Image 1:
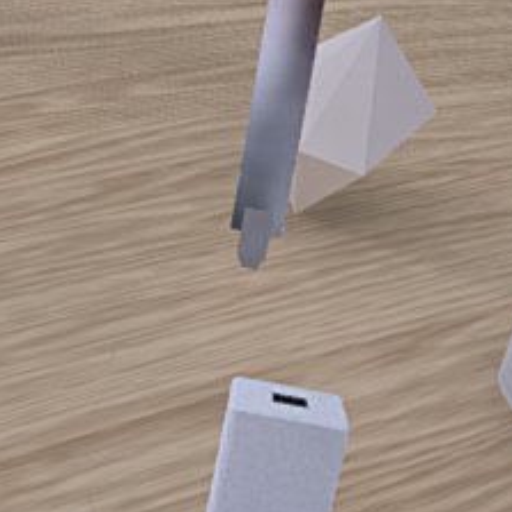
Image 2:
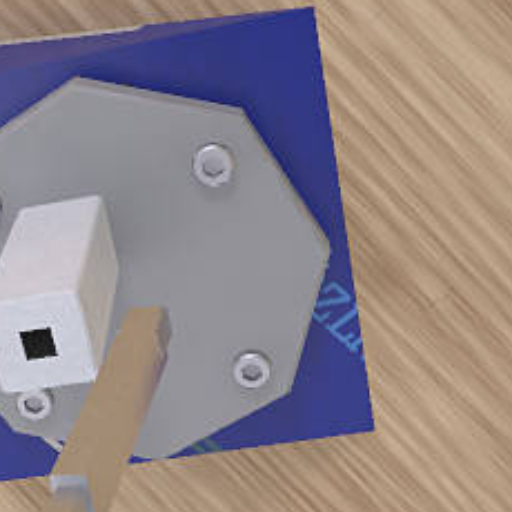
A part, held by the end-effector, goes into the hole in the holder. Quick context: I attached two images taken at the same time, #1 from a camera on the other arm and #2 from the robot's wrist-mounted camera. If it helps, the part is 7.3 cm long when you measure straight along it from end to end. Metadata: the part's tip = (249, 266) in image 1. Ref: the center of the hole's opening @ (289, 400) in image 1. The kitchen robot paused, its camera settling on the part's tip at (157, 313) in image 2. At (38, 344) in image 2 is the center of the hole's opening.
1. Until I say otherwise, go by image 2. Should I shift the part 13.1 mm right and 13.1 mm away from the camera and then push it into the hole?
No. That move goes the wrong way. Tilt the part's back end 8° right and 3° toward the camera, pivoting on its leading end. Move the part 13.1 mm left and 13.1 mm away from the camera. Then guide it straight in.

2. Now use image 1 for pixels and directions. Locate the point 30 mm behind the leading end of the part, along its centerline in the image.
(291, 29)

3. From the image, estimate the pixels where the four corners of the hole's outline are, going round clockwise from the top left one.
(272, 392), (305, 398), (306, 408), (273, 401)

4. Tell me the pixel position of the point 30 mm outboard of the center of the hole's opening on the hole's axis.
(341, 136)

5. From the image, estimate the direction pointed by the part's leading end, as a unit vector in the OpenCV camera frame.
[-0.13, 0.89, 0.44]

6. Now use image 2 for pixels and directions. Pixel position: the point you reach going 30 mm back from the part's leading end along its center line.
(95, 458)

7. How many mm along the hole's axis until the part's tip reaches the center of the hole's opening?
11.4 mm

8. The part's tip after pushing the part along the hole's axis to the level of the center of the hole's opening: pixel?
(161, 273)

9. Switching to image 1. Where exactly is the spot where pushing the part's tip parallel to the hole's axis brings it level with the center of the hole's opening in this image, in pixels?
(232, 353)
